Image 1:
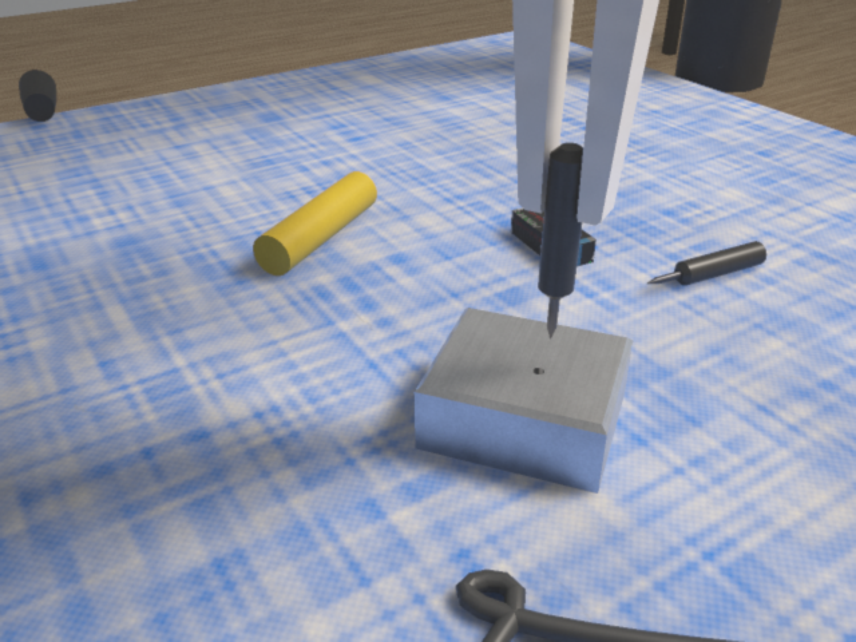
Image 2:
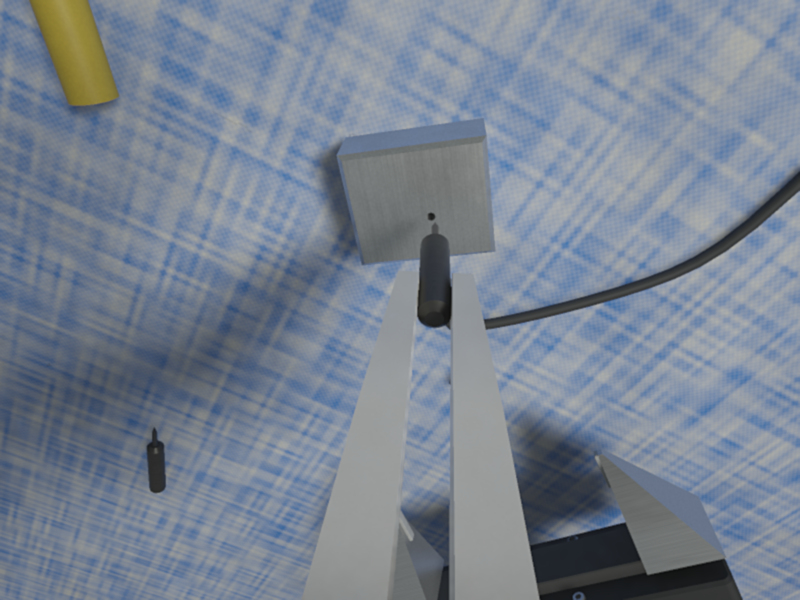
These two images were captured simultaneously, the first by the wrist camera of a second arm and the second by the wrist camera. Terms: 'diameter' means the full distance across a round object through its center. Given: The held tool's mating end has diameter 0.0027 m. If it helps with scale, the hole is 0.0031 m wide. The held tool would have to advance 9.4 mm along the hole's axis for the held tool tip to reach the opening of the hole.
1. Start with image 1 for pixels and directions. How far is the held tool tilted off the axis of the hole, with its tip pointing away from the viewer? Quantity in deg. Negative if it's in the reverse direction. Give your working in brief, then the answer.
Tip at [550, 338]
50 mm back along its center line: [569, 156]
If it were straight, that would be at [567, 153]
The difference has a component of 2.6 px toward the viewer
At about 1.69 px/mm, that's 2.6 / 1.69 = 1.5 mm
Its back end leans asin(1.5 / 50) = 2° that way, so its tip points away from the viewer
Answer: 2
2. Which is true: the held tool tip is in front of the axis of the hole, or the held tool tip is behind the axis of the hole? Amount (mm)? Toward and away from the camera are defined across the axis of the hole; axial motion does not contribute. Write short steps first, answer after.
Image 1: tip at [550, 338], hole at [538, 371]
Image 2: tip at [435, 222], hole at [431, 216]
Let g be the gap along the axis, d the offset away from image 1's camera, and s the offset to the right in image 1
s ≈ 2.3 mm
In image 1 it looks 8.6 mm out along the axis: 0.8 g + 0.59 d = 8.6
In image 2 it looks 1.8 mm out along the axis: 0.43 g - 0.84 d - 0.33 s = 1.8
Solving: g = 9.4 mm, d = 1.8 mm
Answer: 1.8 mm behind
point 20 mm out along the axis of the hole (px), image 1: [544, 306]
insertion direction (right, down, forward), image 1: [0.01, 0.83, 0.55]
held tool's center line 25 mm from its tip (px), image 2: [434, 262]
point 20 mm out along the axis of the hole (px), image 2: [429, 244]
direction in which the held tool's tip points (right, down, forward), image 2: [0.06, -0.58, 0.81]
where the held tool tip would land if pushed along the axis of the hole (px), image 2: [435, 210]
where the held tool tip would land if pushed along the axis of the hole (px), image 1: [547, 368]
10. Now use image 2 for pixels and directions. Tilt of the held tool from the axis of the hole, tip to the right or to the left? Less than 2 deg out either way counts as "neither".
neither
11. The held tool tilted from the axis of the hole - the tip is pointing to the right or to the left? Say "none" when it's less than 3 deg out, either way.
none
